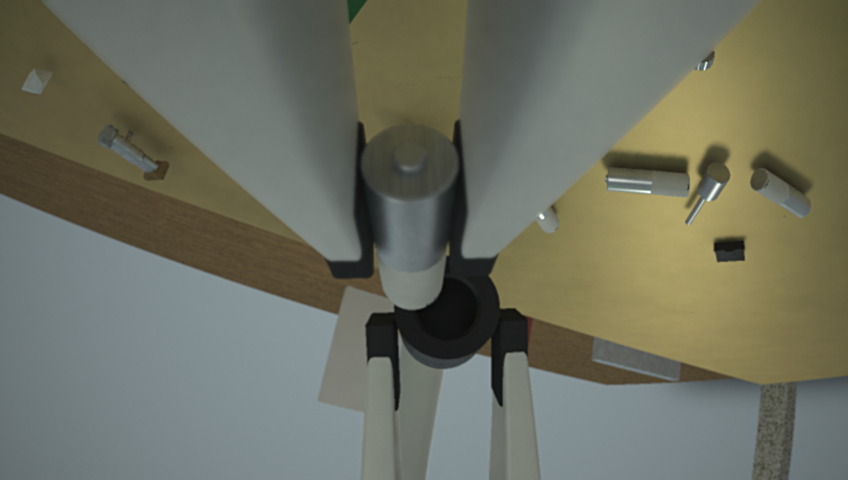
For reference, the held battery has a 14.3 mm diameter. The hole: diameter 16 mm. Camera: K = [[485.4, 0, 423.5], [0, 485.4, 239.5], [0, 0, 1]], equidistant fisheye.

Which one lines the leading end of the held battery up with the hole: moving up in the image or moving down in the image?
Down

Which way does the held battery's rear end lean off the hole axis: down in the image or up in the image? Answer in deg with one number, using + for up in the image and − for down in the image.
6

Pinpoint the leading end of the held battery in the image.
[412, 281]

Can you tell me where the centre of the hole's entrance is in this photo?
[447, 306]

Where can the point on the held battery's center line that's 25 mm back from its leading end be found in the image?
[411, 235]

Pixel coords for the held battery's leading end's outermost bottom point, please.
[411, 309]

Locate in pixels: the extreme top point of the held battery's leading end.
[412, 253]

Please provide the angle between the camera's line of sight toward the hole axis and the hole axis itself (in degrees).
12°

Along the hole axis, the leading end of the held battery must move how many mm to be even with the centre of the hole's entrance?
Hard to tell when looking along the axis: about 1 to 14 mm. A side view would help.

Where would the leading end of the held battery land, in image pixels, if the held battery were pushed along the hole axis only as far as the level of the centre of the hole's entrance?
[413, 292]

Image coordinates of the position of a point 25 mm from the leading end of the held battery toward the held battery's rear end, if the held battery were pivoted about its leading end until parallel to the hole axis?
[408, 247]
